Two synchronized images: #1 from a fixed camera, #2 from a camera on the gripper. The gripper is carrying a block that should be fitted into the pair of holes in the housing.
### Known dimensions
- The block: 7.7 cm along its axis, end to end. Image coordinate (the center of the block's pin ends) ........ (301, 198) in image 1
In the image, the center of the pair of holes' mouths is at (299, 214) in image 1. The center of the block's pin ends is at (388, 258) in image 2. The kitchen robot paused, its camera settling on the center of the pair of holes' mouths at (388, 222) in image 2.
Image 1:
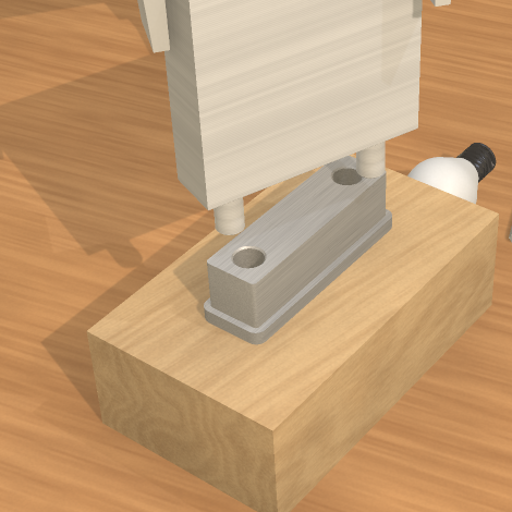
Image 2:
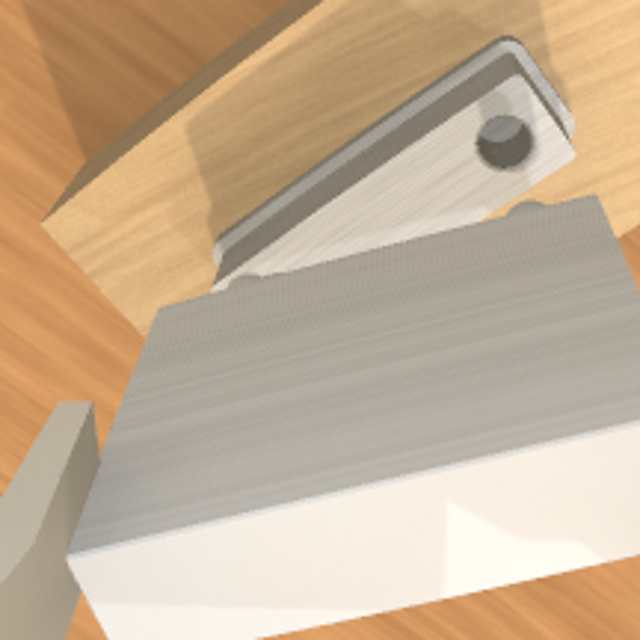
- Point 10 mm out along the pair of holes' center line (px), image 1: (298, 186)
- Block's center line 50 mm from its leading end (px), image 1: (296, 41)
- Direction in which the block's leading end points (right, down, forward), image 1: [0.02, 0.74, 0.67]
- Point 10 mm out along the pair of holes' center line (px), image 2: (388, 245)
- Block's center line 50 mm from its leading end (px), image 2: (385, 417)
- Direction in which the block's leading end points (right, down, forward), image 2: [-0.01, -0.55, 0.84]
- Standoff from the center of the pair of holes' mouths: 0.79 cm
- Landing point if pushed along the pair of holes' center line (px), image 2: (388, 239)
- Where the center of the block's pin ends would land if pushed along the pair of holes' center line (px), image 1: (302, 221)
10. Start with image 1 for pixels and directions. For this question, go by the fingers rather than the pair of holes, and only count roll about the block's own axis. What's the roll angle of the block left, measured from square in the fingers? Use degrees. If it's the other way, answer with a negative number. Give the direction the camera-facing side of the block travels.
-17
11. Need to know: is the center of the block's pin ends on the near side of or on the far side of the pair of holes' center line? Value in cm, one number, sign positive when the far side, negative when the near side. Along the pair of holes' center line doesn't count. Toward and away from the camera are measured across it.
-0.30
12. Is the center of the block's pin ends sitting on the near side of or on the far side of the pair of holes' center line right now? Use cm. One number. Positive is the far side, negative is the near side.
-0.30
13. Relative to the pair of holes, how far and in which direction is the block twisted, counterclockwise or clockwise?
It's twisted 21° clockwise.
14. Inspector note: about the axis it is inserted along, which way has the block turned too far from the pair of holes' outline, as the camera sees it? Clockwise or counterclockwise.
clockwise
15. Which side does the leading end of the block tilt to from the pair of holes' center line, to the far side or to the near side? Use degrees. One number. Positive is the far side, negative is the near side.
0
